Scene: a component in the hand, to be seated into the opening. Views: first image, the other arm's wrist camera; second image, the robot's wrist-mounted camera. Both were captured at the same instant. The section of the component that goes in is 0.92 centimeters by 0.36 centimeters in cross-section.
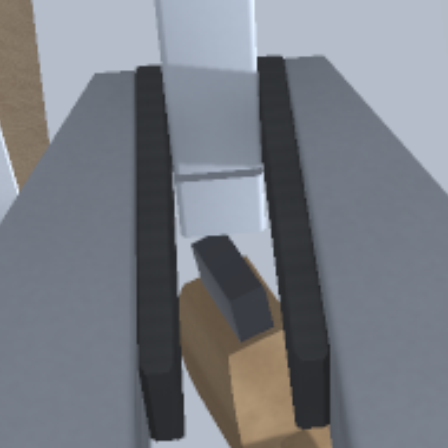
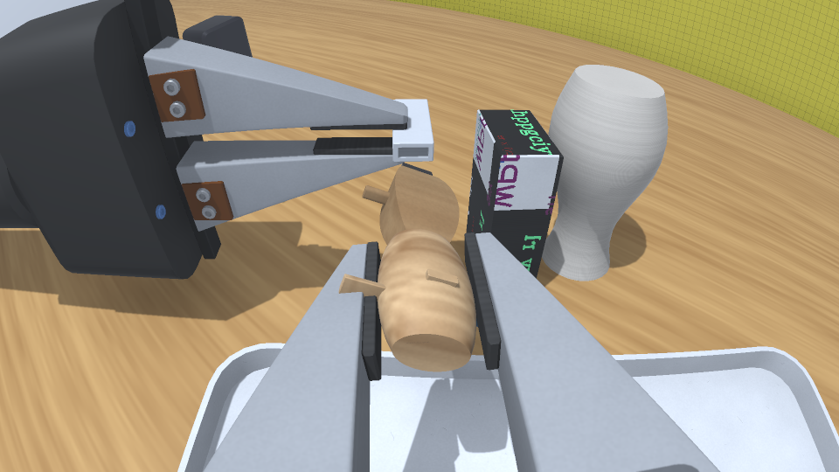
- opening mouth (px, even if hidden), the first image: (219, 185)
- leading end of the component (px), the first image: (226, 264)
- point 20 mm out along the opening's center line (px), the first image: (231, 325)
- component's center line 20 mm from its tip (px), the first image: (259, 384)
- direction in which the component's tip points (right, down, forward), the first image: [-0.14, -0.76, -0.64]
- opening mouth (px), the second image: (413, 152)
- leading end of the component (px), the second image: (415, 172)
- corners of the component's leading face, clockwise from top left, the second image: (403, 162), (431, 171), (426, 181), (399, 172)
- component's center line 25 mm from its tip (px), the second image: (419, 219)
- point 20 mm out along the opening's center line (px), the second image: (416, 191)
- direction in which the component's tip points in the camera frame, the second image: [-0.07, -0.59, 0.81]
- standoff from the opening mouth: 10.7 mm
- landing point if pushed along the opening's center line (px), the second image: (413, 152)
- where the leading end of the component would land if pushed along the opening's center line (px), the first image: (219, 185)
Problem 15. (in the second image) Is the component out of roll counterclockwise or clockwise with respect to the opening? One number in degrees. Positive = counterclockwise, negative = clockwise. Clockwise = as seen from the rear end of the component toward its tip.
-21.6
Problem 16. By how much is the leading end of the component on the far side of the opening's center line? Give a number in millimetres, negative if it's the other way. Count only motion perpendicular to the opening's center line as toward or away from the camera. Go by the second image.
-0.1
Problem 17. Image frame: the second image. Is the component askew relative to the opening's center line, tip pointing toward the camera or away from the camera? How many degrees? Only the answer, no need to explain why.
6.9 deg away
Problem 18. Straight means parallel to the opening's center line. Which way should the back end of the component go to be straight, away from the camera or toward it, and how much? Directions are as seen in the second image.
Away from the camera, 6.9 degrees.
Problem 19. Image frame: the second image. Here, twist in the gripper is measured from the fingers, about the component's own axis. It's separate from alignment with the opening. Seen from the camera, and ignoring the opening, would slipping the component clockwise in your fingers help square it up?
No
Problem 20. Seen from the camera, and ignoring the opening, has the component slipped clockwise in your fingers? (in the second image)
Yes
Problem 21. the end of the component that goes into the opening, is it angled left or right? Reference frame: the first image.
left
